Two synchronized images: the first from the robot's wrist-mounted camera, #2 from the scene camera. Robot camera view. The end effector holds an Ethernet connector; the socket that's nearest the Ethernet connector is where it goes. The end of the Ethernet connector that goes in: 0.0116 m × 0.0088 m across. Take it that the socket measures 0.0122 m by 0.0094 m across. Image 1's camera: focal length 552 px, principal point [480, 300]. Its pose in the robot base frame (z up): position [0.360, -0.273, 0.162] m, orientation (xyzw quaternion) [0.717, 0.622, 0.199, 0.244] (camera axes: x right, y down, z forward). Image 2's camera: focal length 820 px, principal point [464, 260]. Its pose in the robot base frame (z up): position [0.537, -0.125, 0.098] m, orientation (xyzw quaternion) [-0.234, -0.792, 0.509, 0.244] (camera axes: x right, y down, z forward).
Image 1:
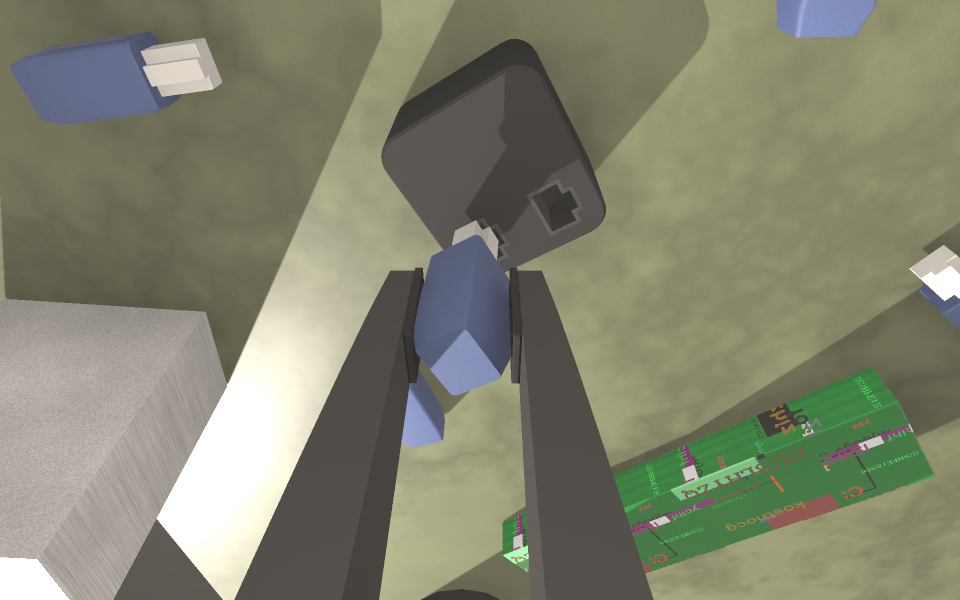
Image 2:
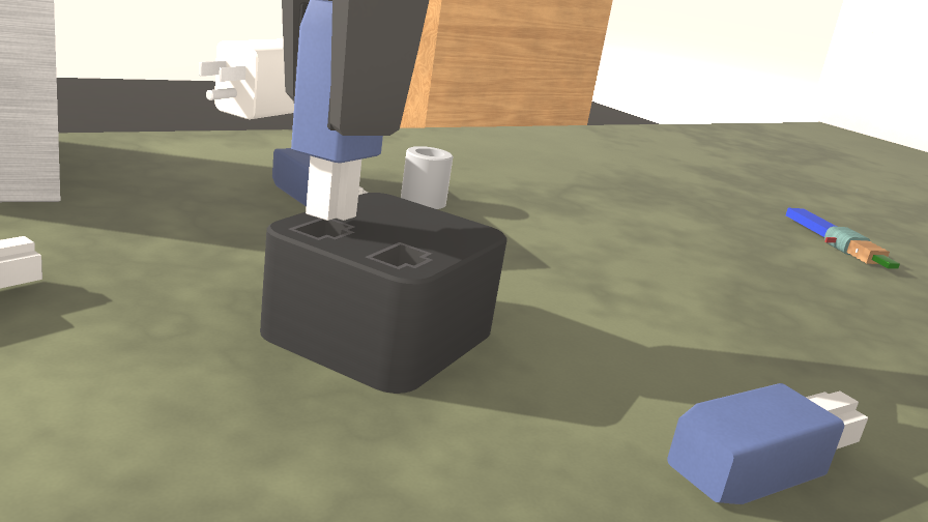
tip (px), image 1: [476, 241]
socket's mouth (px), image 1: [482, 244]
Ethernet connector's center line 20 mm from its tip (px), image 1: [470, 282]
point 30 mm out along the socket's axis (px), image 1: [480, 310]
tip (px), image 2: [331, 213]
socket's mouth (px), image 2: [322, 228]
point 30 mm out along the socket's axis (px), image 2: [333, 105]
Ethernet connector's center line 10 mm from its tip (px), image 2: [335, 173]
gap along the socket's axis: 3 mm
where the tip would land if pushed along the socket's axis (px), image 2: [330, 225]
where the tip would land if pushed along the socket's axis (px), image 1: [476, 236]

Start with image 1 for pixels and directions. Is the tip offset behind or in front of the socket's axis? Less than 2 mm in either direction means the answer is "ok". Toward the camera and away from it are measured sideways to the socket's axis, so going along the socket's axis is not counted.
in front

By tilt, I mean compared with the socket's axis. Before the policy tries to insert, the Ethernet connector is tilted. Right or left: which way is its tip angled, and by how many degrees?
Right, 3 degrees

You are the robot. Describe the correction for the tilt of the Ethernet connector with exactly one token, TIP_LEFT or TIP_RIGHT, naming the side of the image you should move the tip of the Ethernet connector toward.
TIP_LEFT

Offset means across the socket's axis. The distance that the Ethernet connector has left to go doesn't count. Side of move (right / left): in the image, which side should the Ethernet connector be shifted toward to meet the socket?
Right

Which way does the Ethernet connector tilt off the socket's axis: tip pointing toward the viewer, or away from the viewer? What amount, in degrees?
away, 1°

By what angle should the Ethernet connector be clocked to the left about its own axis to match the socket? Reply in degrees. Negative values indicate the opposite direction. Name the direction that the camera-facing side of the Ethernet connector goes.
0
